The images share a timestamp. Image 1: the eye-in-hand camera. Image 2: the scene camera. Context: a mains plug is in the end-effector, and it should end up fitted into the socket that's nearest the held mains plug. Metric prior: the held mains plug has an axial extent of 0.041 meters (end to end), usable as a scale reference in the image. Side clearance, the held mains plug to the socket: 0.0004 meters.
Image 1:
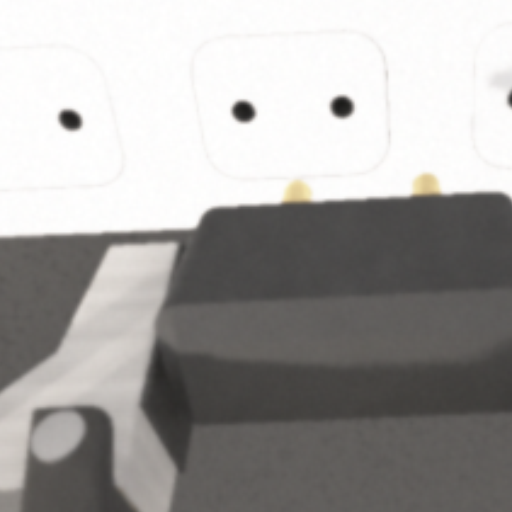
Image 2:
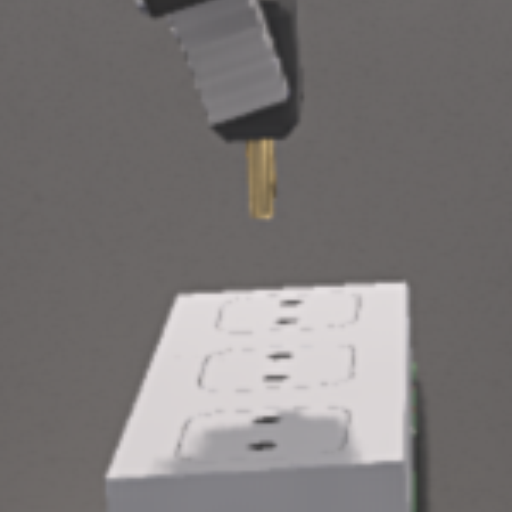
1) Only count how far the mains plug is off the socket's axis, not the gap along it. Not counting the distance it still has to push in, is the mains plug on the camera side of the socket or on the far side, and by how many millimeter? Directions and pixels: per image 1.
On the camera side, 3.3 mm.
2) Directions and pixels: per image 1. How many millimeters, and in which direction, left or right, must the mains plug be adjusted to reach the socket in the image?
13.5 mm, left
